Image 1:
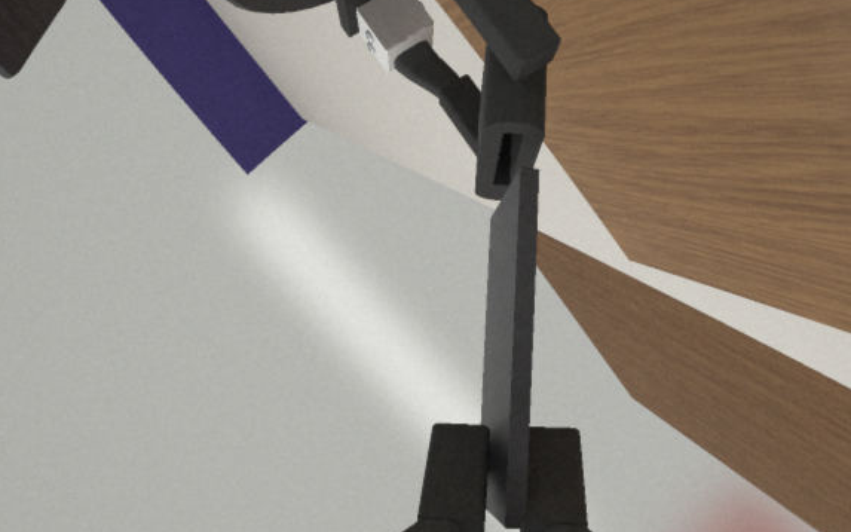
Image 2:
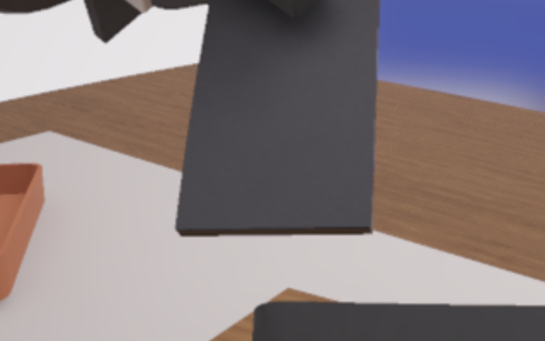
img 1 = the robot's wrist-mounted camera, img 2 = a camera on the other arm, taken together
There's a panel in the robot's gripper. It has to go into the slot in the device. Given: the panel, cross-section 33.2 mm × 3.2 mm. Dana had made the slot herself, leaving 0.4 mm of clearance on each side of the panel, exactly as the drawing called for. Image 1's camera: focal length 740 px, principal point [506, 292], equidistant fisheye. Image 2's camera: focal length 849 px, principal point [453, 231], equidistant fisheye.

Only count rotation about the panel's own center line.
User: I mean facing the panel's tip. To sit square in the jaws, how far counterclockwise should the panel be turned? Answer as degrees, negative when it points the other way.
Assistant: -9.6

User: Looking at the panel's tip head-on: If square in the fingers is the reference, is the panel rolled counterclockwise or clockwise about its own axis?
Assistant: counterclockwise

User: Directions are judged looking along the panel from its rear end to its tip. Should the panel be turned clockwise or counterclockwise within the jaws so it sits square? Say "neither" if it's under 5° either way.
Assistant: counterclockwise
